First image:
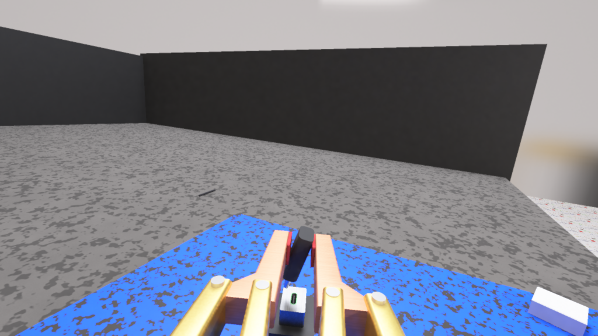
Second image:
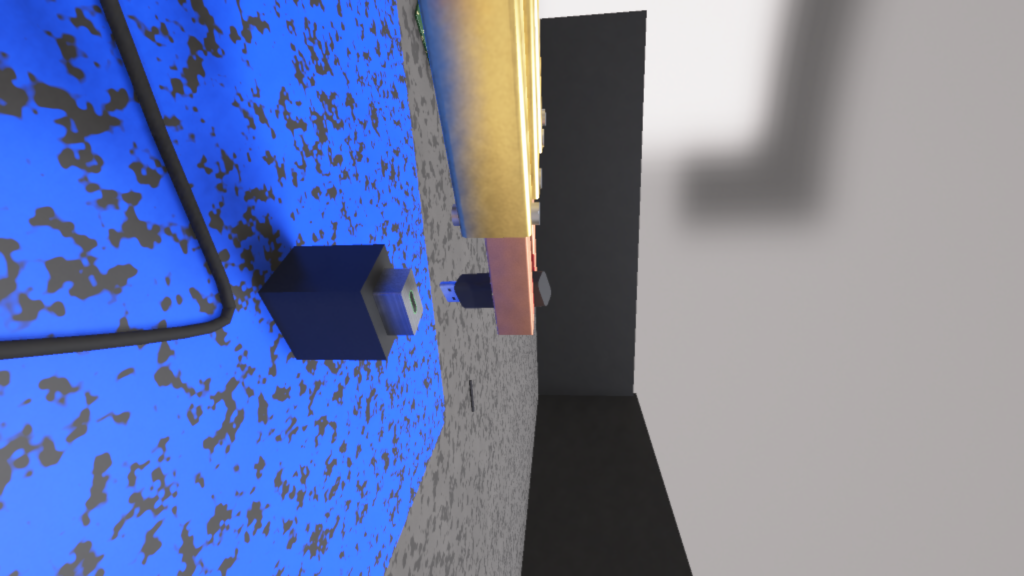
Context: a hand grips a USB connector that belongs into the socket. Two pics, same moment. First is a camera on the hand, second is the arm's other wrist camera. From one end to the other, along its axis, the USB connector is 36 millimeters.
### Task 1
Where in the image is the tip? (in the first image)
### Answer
(286, 282)
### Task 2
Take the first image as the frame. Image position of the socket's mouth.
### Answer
(293, 298)
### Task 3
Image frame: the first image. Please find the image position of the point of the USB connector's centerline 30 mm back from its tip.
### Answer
(303, 242)
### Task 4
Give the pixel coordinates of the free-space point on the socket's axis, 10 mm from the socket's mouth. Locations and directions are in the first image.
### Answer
(295, 282)
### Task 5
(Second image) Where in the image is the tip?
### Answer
(444, 291)
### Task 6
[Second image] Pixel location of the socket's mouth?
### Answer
(413, 302)
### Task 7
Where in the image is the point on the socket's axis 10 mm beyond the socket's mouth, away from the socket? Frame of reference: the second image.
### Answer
(442, 301)
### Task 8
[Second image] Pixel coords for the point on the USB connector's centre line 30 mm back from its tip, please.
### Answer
(527, 289)
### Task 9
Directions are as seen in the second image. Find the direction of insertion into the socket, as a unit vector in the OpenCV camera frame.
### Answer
[-0.99, 0.01, 0.11]
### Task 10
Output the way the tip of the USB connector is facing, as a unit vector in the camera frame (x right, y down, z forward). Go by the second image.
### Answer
[-0.90, 0.03, 0.43]
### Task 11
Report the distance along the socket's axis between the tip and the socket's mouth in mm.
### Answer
9.8 mm
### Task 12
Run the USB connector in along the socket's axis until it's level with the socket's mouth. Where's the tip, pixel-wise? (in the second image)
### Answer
(416, 292)
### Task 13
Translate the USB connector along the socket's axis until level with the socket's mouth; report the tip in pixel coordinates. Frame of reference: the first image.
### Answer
(285, 297)
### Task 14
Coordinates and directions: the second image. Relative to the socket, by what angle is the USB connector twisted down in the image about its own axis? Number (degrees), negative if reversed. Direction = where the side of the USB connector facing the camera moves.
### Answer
1
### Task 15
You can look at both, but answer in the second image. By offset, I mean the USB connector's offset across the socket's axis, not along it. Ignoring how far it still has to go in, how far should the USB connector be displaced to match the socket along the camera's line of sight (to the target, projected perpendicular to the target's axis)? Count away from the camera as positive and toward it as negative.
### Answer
-3.3 mm
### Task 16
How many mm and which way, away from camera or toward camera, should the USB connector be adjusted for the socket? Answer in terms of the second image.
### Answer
3.3 mm toward the camera.
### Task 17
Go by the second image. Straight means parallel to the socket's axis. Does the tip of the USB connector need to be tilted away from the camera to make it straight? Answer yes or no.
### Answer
no
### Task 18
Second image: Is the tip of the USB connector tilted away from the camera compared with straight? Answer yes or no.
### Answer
yes
